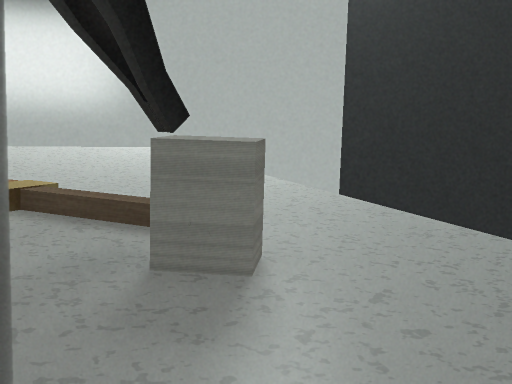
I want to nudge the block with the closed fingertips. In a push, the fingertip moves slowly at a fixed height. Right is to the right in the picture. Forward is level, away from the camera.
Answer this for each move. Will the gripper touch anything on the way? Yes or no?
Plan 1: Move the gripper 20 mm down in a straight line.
No
